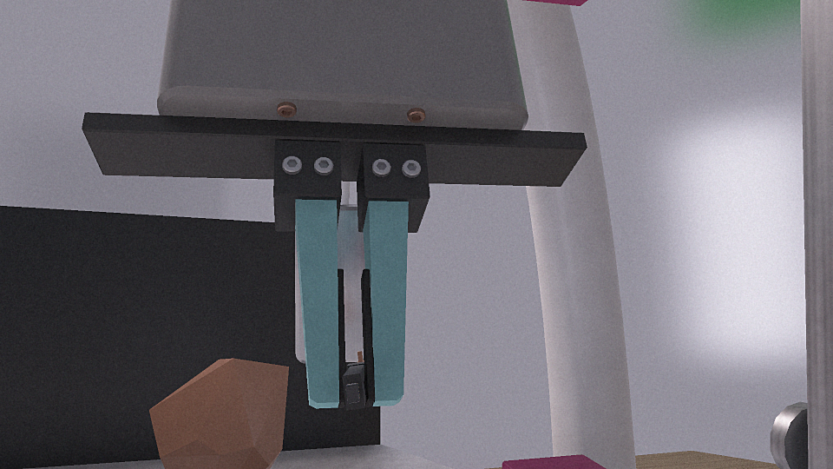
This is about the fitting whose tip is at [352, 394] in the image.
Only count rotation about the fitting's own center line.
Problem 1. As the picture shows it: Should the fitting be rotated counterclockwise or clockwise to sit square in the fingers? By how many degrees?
7.1 degrees clockwise
